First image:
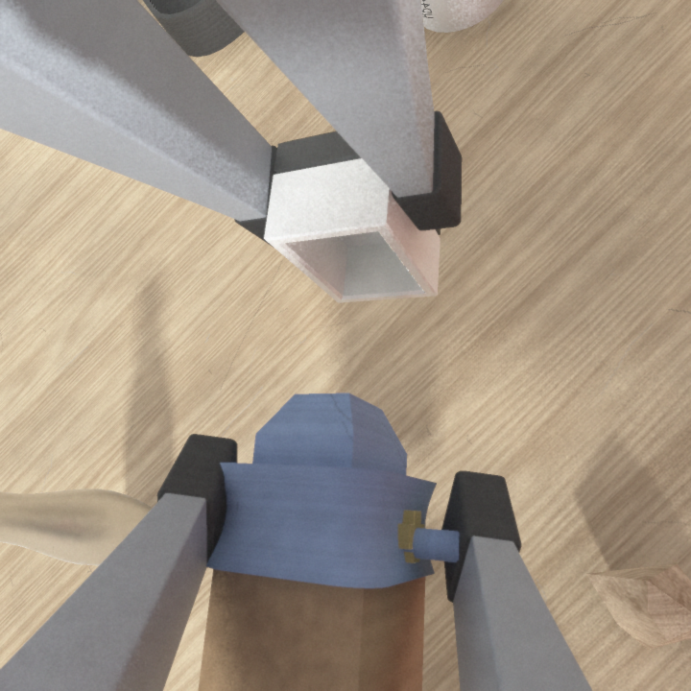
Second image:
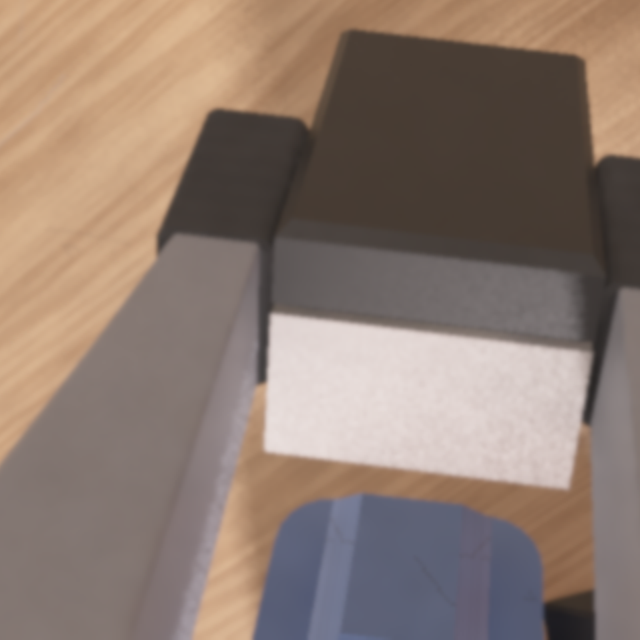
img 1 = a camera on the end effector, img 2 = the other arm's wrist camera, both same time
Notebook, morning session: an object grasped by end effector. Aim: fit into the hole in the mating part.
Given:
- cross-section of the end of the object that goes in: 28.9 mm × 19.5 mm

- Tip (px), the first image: (340, 402)
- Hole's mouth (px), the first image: (357, 270)
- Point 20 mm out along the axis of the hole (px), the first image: (349, 357)
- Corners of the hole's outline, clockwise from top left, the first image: (283, 245), (377, 233), (422, 292), (342, 298)
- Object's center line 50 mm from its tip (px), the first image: (320, 679)
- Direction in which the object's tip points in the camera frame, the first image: [0.07, -0.96, 0.27]
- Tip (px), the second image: (405, 565)
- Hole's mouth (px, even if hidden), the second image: (431, 330)
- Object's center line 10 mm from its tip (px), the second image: (399, 628)
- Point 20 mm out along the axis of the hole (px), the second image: (414, 478)
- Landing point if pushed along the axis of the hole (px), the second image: (429, 346)
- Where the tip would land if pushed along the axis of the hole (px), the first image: (353, 266)

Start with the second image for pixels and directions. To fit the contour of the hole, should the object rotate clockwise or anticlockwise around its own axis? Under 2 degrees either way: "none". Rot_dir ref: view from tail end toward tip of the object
none

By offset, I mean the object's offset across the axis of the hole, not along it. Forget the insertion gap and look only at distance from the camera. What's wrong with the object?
Too close to the camera.

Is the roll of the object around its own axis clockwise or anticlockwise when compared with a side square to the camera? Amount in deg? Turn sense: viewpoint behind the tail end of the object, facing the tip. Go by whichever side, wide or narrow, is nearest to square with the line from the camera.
Anticlockwise, 1 degree

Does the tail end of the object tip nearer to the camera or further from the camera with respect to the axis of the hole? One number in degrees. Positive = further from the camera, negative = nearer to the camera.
1

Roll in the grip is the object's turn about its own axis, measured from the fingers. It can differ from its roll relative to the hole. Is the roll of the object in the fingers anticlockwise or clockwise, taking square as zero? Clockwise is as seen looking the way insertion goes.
Anticlockwise

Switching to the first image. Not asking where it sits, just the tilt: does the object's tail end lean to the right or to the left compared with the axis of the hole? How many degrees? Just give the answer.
Right, 1 degree

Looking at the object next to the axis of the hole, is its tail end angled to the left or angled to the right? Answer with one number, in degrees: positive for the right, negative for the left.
1
